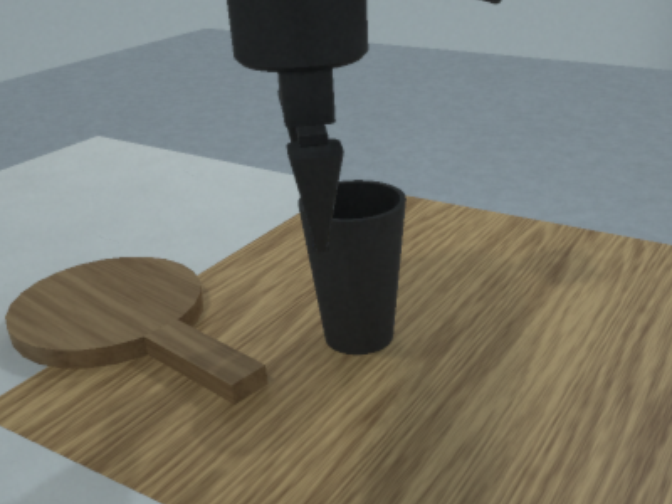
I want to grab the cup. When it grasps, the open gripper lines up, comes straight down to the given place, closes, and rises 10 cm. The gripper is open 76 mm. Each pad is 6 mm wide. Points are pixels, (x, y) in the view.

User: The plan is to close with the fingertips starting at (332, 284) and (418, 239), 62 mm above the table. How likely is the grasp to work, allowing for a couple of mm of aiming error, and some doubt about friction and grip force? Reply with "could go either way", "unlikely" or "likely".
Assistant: could go either way
